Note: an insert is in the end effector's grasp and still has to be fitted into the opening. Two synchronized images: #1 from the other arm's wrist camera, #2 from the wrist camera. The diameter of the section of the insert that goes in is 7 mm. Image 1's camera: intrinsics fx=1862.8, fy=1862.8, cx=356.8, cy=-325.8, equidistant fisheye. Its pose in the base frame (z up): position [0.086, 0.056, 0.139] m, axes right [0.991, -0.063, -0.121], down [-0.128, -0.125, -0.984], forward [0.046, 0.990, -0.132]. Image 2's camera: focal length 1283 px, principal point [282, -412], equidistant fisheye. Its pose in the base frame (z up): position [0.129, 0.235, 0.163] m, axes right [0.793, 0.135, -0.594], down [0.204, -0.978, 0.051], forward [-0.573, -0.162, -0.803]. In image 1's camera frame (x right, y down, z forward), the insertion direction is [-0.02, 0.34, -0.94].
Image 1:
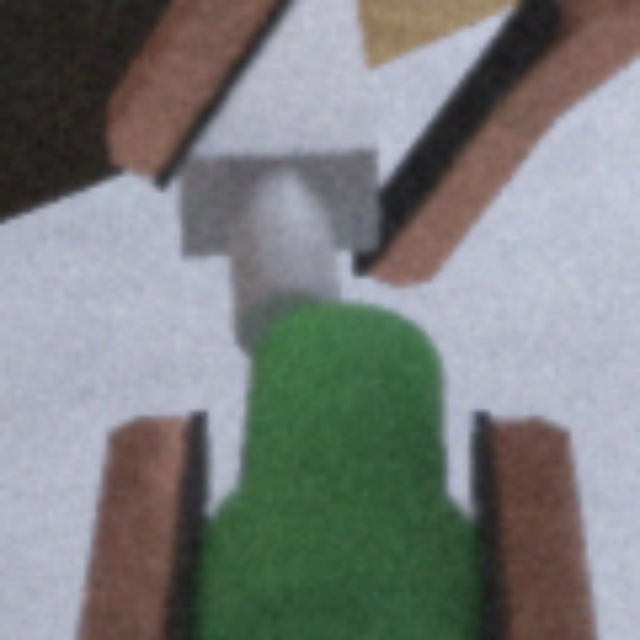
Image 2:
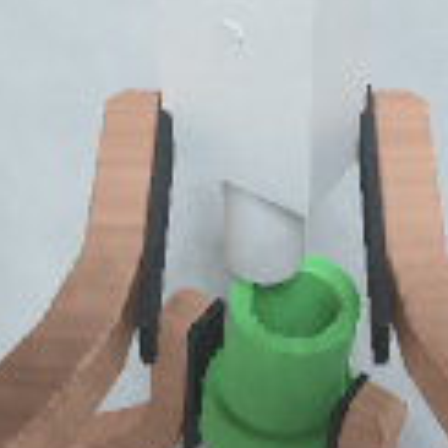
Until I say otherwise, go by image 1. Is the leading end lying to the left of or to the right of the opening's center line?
left
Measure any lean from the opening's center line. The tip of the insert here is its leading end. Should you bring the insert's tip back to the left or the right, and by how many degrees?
The left, 6°
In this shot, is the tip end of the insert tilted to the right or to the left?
It's tilted to the right.
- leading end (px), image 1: [289, 332]
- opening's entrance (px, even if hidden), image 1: [346, 375]
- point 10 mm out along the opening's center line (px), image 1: [349, 275]
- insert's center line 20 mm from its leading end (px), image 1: [275, 151]
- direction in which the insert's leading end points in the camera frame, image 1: [0.08, 0.35, -0.93]
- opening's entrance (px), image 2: [295, 301]
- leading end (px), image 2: [265, 256]
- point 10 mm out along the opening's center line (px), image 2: [307, 235]
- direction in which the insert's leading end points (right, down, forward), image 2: [0.00, 0.94, 0.35]
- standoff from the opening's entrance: 4.2 mm
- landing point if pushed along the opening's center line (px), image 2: [261, 282]
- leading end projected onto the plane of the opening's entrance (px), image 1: [286, 375]
